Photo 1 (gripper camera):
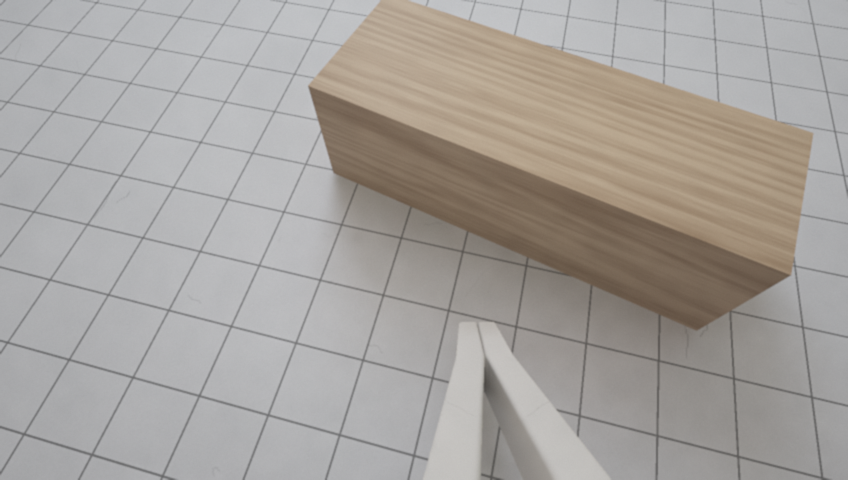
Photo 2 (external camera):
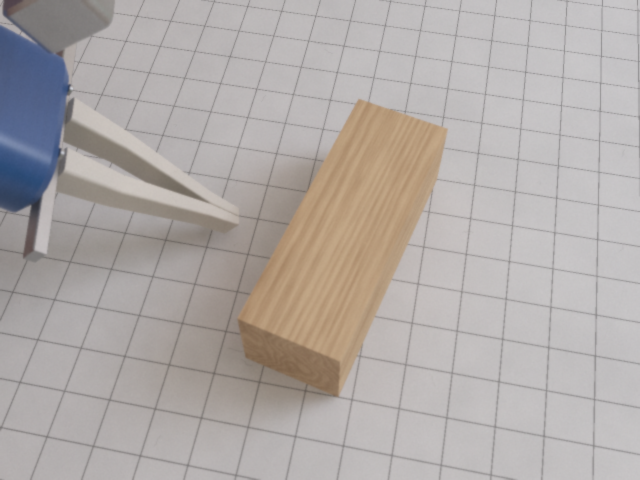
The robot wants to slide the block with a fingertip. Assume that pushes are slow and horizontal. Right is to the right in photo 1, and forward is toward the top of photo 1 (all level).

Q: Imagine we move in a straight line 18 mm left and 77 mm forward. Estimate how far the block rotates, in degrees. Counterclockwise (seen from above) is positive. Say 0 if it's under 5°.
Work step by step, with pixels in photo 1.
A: The push goes from [476, 340] to [415, 131].
In photo 1, it goes mostly up.
The center of mass is at [536, 156]. Projected to the push's height, it's at [529, 175].
The push's line passes left of the center of mass.
Pushing up, left of the center of mass, turns it clockwise.
Answer: -21
